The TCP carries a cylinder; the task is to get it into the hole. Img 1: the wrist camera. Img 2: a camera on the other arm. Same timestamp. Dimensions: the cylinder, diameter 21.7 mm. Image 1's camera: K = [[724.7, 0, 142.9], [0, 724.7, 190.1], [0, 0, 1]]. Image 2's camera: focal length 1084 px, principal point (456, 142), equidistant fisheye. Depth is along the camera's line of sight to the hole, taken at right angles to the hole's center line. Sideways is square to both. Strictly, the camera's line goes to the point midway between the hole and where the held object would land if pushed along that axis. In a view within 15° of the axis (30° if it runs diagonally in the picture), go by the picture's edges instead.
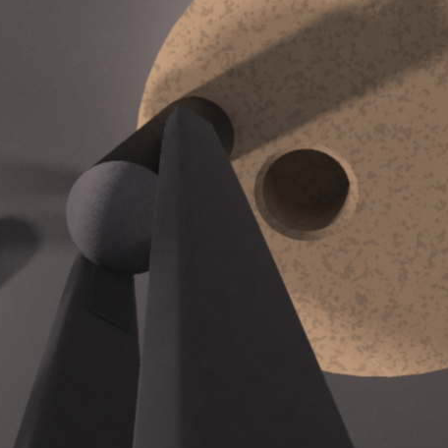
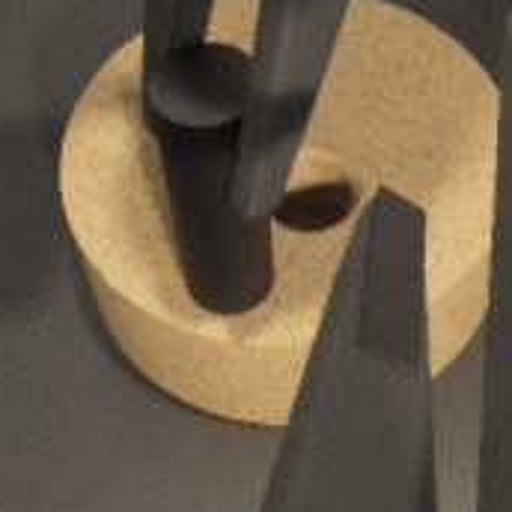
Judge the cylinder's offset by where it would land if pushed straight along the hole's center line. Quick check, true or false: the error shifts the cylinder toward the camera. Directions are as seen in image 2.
True
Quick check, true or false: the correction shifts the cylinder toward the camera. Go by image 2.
False
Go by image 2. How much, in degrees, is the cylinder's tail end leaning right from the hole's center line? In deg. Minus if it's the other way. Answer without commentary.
1
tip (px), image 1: (193, 136)
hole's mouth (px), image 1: (305, 192)
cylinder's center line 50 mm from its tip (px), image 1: (146, 191)
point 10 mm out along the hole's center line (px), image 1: (303, 204)
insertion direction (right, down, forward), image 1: [0.25, -0.28, 0.93]
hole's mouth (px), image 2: (309, 189)
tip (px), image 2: (229, 276)
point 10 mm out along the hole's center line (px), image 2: (307, 164)
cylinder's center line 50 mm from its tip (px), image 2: (211, 140)
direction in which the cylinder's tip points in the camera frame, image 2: [-0.09, 0.64, 0.76]
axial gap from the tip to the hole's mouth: 1.7 mm
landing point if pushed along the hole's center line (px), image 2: (230, 280)
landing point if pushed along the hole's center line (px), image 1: (195, 135)
